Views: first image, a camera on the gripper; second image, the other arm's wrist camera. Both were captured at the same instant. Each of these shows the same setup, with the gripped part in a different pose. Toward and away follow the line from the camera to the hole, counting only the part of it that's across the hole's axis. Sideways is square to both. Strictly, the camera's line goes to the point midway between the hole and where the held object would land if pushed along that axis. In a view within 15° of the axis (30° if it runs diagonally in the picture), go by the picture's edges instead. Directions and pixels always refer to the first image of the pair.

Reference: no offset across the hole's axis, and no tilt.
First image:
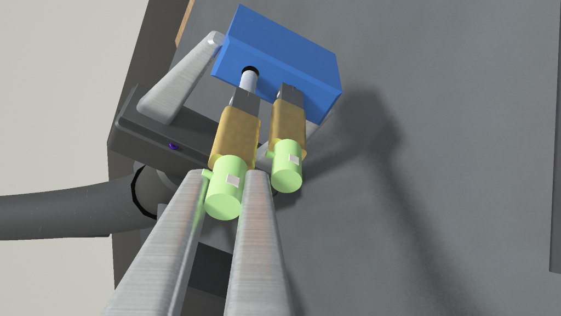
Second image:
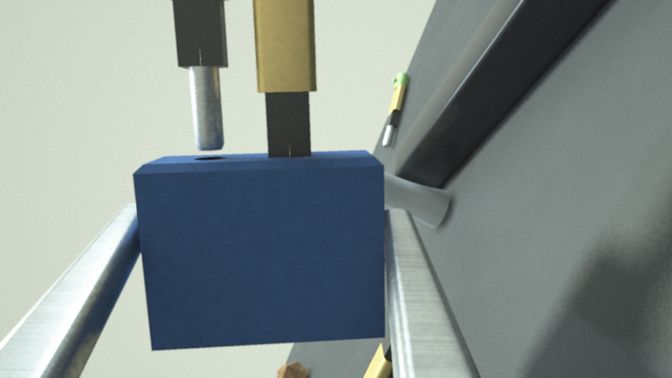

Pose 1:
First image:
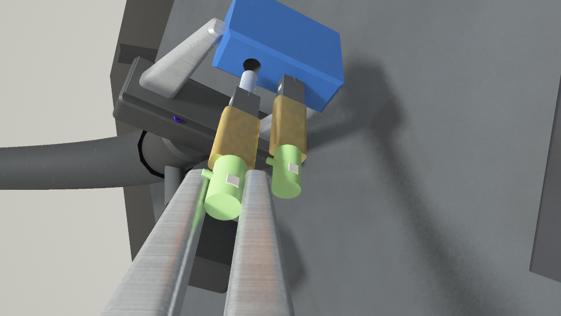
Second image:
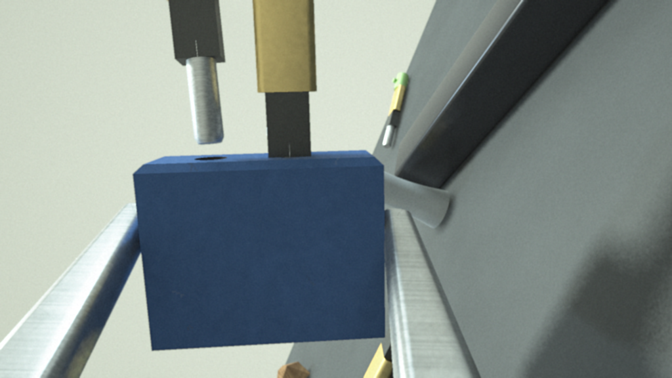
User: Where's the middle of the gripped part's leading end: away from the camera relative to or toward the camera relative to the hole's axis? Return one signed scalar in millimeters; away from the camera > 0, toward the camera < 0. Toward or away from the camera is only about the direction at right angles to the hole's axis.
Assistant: 2.1
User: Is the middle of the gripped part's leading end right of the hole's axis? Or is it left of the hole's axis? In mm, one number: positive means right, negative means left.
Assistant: -0.1
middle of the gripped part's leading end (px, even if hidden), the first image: (249, 76)

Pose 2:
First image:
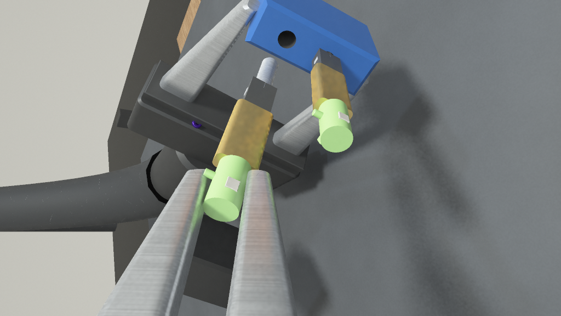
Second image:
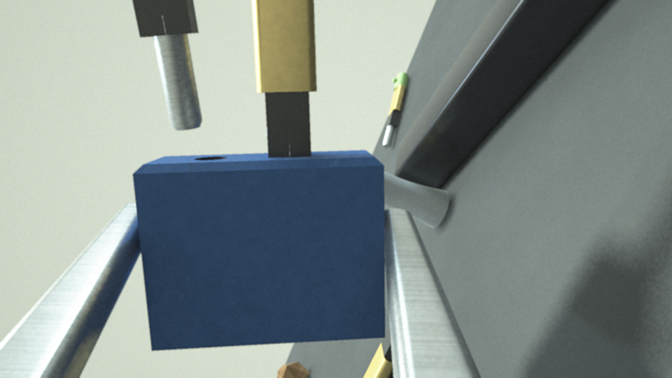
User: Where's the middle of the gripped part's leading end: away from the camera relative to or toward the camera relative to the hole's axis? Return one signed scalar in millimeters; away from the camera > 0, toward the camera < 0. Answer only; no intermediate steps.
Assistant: 6.3
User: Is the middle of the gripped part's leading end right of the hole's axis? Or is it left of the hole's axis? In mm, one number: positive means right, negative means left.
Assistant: -4.9
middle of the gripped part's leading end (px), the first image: (270, 63)

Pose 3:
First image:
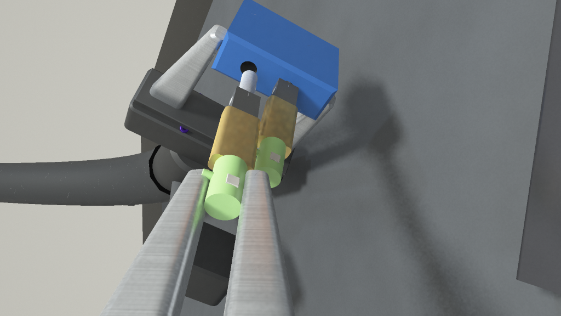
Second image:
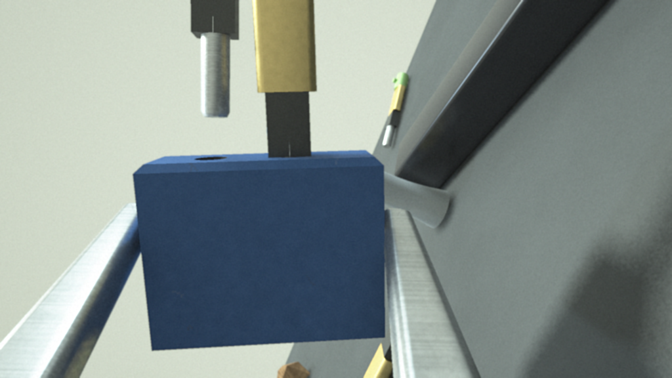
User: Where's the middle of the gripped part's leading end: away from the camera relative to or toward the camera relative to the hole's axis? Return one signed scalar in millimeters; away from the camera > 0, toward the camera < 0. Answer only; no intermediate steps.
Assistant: -2.2
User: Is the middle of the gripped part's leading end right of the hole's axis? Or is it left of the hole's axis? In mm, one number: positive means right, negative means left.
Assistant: 1.3
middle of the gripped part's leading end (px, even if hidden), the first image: (249, 76)

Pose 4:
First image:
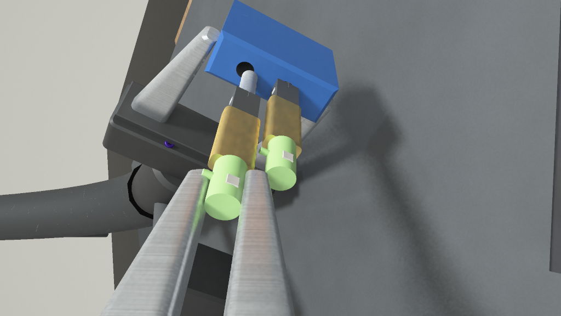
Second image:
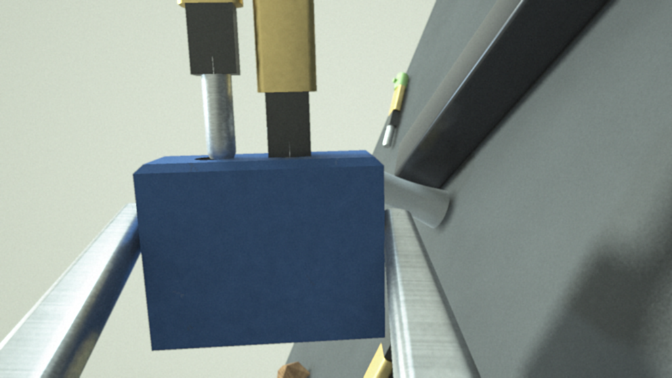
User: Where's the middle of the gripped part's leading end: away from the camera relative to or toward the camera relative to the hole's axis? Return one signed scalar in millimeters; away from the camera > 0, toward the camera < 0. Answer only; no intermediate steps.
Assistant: 1.7
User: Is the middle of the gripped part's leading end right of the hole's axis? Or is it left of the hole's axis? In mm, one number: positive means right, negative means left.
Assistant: 2.1
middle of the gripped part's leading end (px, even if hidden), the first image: (249, 76)
